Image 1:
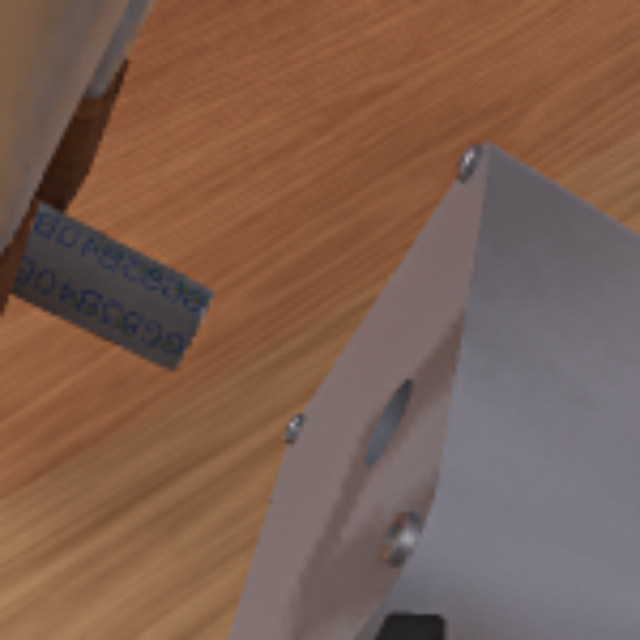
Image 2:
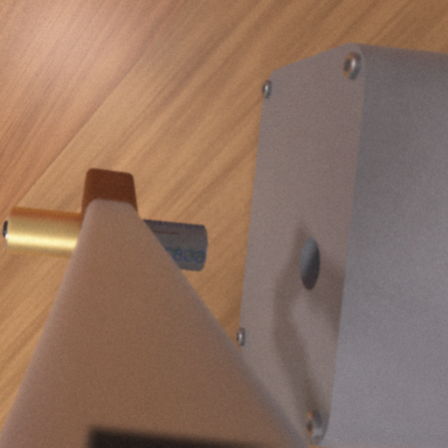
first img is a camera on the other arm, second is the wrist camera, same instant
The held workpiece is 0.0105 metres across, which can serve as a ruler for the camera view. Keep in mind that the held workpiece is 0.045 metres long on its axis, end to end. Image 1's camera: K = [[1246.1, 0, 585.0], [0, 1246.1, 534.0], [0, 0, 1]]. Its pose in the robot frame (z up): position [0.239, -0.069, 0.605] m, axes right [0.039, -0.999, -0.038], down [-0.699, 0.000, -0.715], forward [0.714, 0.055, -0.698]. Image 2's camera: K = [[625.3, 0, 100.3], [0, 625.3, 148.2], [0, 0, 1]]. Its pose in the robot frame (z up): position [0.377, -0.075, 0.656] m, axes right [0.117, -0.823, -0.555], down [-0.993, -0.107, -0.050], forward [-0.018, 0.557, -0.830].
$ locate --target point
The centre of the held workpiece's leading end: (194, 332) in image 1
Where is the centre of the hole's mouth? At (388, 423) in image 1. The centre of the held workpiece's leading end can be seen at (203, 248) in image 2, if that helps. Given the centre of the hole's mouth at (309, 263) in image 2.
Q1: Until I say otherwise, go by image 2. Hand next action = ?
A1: Shift the held workpiece 1.1 mm toward the bottom of the picture and 1.3 mm toward the viewer. Then slide it straight in.
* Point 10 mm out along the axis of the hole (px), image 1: (312, 385)
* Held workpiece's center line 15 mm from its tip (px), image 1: (64, 267)
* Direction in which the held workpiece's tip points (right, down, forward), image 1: [0.83, 0.41, 0.38]
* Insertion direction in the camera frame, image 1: [0.83, 0.41, 0.38]
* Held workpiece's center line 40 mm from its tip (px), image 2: (27, 231)
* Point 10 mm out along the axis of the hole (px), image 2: (266, 259)
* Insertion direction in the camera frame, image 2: [0.99, 0.10, 0.04]
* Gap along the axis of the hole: 24.2 mm
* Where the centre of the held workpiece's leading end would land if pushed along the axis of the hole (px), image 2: (307, 258)
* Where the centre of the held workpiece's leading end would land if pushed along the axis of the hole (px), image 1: (383, 425)
